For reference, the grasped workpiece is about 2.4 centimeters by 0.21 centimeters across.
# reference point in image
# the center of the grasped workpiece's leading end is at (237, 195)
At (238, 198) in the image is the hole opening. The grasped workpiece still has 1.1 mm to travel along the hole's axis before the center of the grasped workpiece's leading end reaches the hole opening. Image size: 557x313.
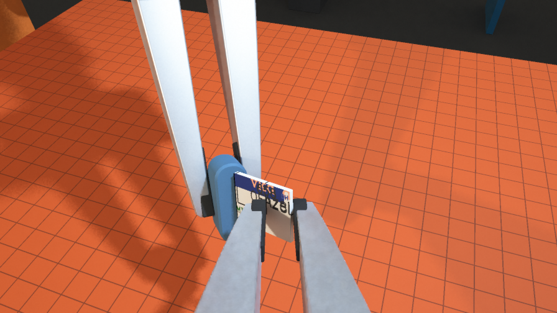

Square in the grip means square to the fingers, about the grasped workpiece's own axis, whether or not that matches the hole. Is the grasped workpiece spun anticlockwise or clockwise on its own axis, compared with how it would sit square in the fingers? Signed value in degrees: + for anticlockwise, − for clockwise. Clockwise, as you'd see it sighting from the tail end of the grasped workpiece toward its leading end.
1
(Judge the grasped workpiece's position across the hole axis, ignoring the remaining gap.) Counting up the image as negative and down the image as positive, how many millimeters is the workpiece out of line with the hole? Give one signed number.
-1.7 mm
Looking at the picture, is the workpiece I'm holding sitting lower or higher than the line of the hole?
higher
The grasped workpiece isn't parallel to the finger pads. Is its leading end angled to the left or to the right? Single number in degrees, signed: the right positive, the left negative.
-49
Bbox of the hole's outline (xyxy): [233, 172, 244, 223]
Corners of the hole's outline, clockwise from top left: (233, 173), (240, 172), (244, 221), (237, 223)
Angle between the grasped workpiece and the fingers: 49°
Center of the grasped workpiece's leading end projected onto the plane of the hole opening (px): (237, 195)
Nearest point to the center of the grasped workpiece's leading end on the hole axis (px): (239, 199)
